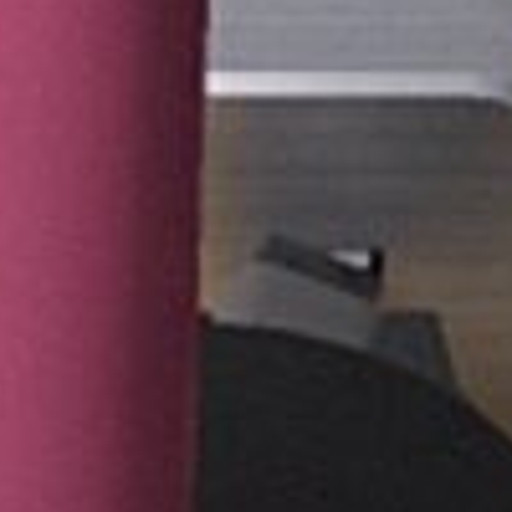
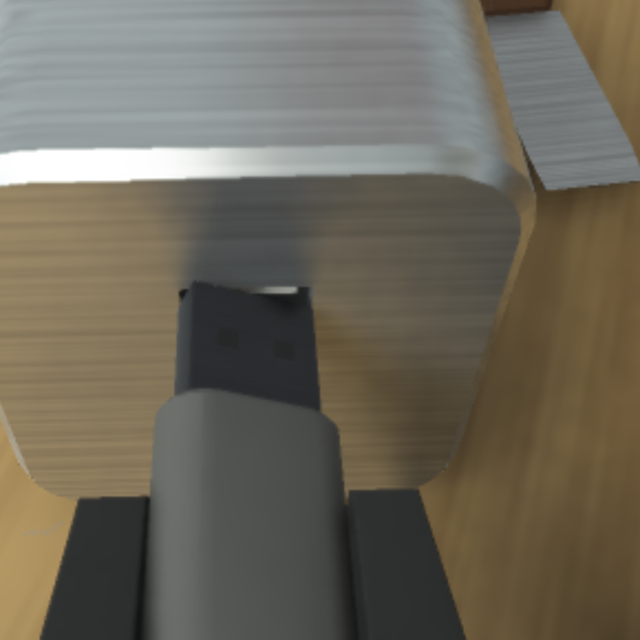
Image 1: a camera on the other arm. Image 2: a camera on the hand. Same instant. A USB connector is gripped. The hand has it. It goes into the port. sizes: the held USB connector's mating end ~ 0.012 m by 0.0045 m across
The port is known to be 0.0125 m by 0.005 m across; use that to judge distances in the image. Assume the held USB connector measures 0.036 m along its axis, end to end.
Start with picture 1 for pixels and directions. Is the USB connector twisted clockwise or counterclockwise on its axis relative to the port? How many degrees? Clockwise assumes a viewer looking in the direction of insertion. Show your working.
Across its tip, its midline runs from (260, 250) to (376, 295)
Matched to the port, that would run from (256, 272) to (380, 272)
So it's rolled about 22° clockwise
=> 22° clockwise

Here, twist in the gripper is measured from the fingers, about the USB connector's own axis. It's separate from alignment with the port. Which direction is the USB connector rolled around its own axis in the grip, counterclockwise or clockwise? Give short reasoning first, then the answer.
Across its tip, its midline runs from (260, 250) to (376, 295)
Square in the fingers, that would run from (256, 272) to (380, 272)
So it's rolled about 22° clockwise
=> Clockwise

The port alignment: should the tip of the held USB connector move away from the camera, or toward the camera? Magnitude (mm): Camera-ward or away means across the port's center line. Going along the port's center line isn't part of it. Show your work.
Picture 1: tip at (318, 272), port at (319, 271)
Picture 2: tip at (246, 306), port at (246, 302)
Let g be the gap along the axis, d the offset away from picture 1's camera, and s the offset to the right in picture 1
s ≈ -0.1 mm
In picture 1 it looks 0.2 mm out along the axis: 0.44 g + 0.9 d = 0.2
In picture 2 it looks 0.4 mm out along the axis: 0.84 g + 0.52 d + 0.12 s = 0.4
Solving: g = 0.5 mm, d = 0.0 mm
=> 0.0 mm

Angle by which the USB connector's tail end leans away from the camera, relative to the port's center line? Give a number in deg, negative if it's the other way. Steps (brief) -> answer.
Tip at (318, 272)
10 mm back along its center line: (308, 310)
If it were straight, that would be at (309, 319)
The difference has a component of 8.3 px toward the camera
At about 9.61 px/mm, that's 8.3 / 9.61 = 0.9 mm
Its tail end leans asin(0.9 / 10) = 5° that way, so its tip points away from the camera
=> -5
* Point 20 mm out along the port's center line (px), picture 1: (299, 367)
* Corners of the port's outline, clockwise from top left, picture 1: (254, 247), (382, 247), (384, 294), (256, 294)
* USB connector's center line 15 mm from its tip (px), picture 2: (248, 455)
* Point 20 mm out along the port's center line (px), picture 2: (250, 518)
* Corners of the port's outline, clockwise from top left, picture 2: (178, 289), (313, 286), (311, 315), (181, 318)
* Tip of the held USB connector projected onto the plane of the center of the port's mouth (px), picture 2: (245, 302)
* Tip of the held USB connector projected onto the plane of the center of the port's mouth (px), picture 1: (318, 270)
